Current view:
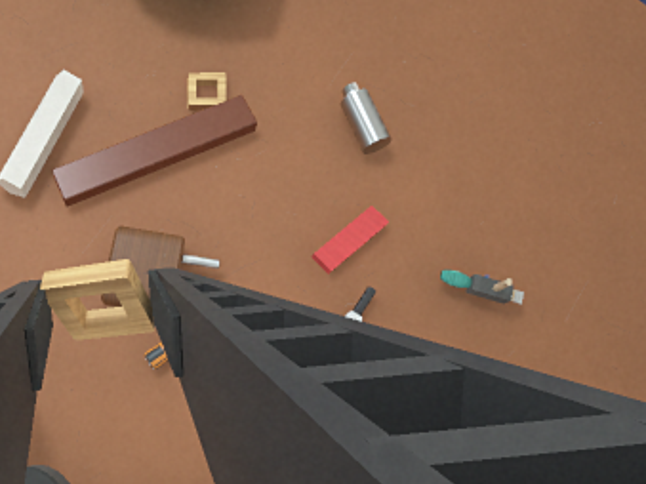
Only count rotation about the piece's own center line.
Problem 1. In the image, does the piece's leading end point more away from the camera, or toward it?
Away
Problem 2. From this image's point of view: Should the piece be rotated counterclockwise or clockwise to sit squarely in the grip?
Clockwise
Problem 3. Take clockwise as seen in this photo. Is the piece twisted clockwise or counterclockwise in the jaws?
Counterclockwise
